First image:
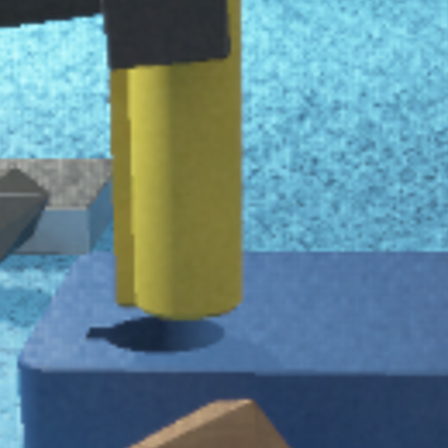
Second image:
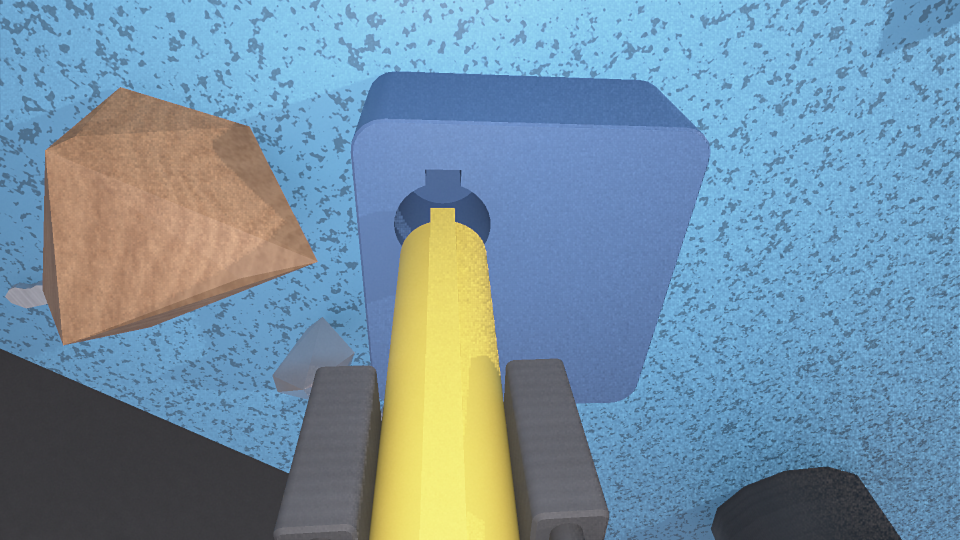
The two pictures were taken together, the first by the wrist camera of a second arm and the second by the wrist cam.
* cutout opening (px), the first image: (164,333)
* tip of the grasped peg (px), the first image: (188,306)
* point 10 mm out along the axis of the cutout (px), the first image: (163,281)
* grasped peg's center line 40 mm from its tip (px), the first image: (185,86)
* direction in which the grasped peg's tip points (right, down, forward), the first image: [0.03, 0.91, 0.41]
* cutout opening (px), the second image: (442,226)
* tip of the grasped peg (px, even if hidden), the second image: (443,254)
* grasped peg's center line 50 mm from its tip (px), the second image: (444,431)
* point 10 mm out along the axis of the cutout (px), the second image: (442,249)
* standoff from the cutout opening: 5 mm
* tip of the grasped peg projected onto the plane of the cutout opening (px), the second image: (443,242)
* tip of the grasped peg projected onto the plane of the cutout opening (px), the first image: (189,333)

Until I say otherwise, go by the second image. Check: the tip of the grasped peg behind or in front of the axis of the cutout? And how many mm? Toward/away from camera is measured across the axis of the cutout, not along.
behind, 5 mm

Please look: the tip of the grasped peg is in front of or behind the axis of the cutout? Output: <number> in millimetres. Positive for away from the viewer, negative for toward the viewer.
5

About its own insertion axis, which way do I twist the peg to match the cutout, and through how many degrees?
Clockwise, through 2 degrees.

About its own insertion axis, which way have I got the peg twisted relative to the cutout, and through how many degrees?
Counterclockwise, through 2 degrees.

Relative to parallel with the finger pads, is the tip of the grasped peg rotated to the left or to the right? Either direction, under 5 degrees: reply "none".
none
